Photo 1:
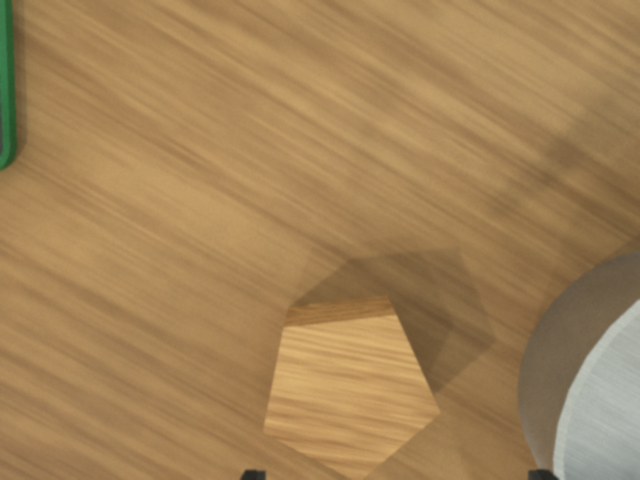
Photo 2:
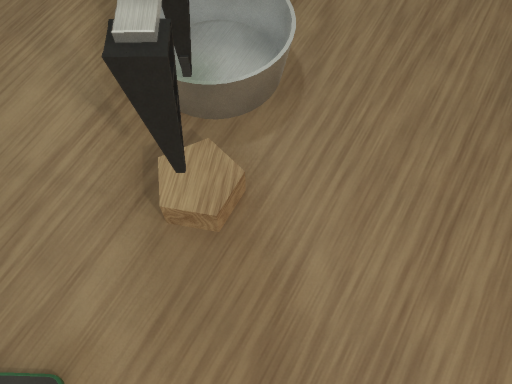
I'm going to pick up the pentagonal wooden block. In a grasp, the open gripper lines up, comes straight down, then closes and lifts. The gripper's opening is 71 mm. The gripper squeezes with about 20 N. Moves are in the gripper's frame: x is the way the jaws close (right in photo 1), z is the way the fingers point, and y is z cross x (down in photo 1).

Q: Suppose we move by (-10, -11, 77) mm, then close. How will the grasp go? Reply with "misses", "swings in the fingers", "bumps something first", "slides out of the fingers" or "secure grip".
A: secure grip

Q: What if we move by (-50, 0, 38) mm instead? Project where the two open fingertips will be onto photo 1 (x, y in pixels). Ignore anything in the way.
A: (132, 415) and (339, 415)

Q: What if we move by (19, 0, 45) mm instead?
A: (333, 406) and (532, 405)

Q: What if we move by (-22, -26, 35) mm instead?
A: (209, 346) and (423, 346)

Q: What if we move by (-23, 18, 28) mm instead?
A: (207, 479) and (422, 479)
